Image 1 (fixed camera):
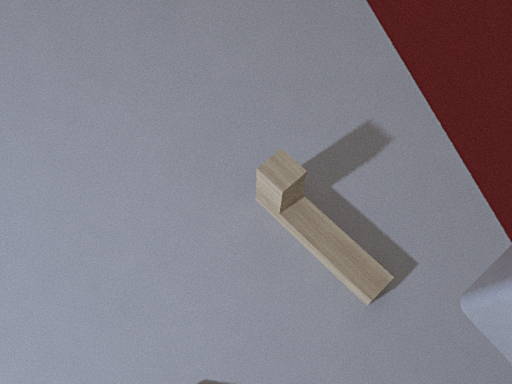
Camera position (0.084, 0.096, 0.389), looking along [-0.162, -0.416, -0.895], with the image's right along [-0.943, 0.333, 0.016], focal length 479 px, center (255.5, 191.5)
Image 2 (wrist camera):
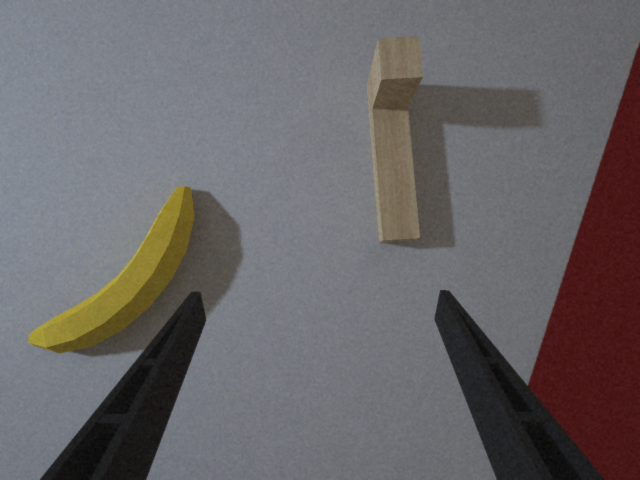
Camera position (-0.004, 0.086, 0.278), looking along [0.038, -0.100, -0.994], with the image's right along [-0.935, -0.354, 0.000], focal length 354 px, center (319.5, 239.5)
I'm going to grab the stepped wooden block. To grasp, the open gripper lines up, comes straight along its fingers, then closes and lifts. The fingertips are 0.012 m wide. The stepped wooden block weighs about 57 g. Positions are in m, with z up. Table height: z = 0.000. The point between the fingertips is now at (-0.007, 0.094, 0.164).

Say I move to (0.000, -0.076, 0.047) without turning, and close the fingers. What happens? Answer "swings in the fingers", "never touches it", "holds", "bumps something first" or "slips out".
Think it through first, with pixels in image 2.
Open fingertips: (343, 57) and (449, 57)
Their height above the table: 0.047 m
Way in: clear.
The fingers overlap it by 0.017 m from their tips.
Width at the pads: 0.028 m
Once gripped, the pads press on it head-on.
Weight: about 57 g
Center of mass: (392, 131)
The pads can hold that.
Answer: holds
